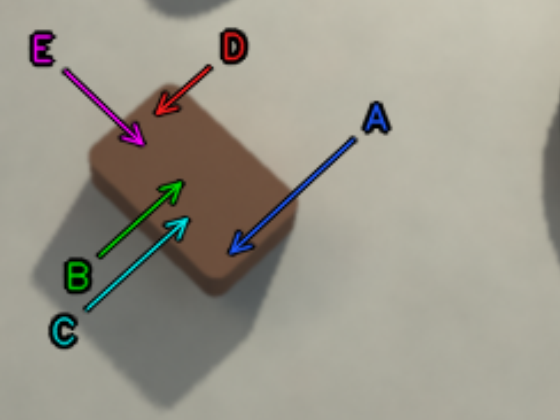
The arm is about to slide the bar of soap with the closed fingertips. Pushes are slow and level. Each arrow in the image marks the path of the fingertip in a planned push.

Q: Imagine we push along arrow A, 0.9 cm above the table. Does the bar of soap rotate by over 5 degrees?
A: Yes
